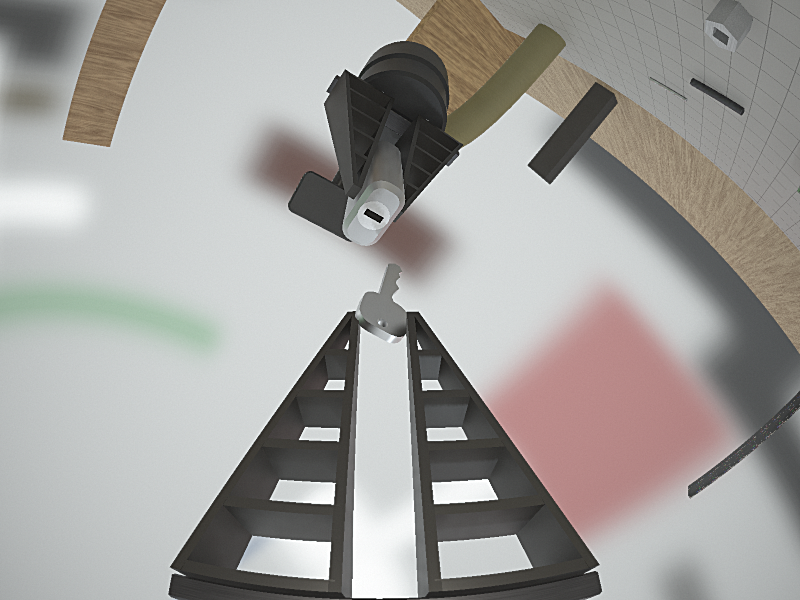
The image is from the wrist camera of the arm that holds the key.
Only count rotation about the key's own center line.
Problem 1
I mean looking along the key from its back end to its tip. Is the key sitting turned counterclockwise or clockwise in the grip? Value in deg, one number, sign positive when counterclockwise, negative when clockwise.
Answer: -29.4

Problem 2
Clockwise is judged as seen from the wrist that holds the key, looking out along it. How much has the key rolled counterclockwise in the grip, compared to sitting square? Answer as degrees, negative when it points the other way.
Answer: -29.4
